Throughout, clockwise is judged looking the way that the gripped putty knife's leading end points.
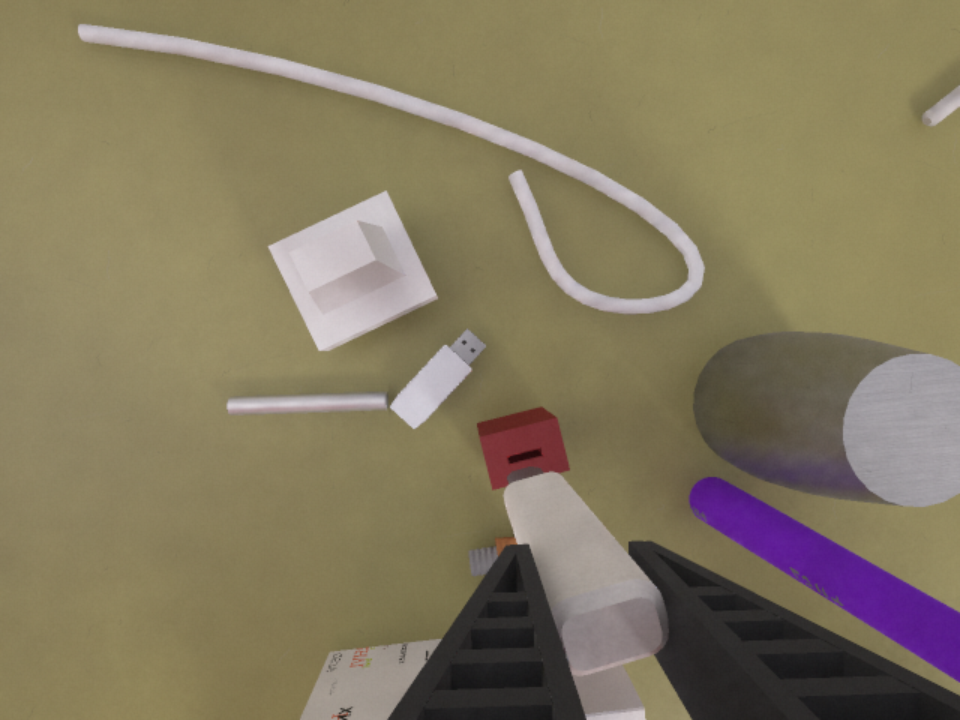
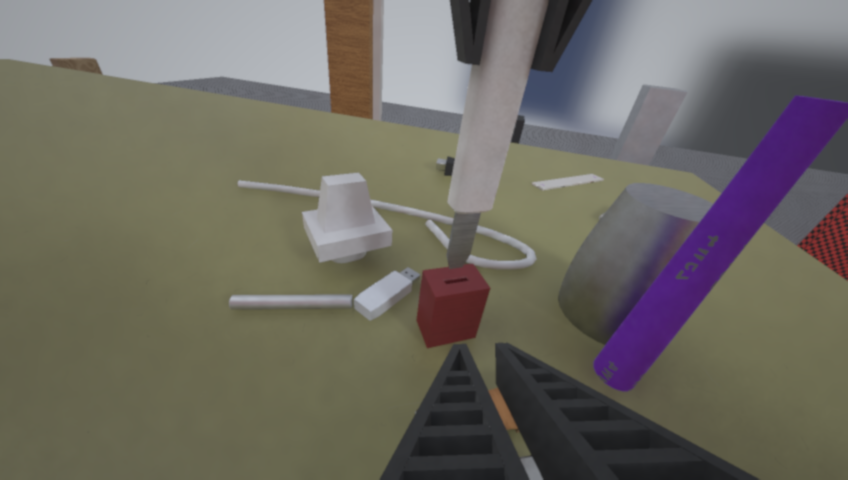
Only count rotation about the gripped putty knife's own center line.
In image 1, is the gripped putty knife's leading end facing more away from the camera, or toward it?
away
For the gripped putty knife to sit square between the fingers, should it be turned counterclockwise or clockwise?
clockwise
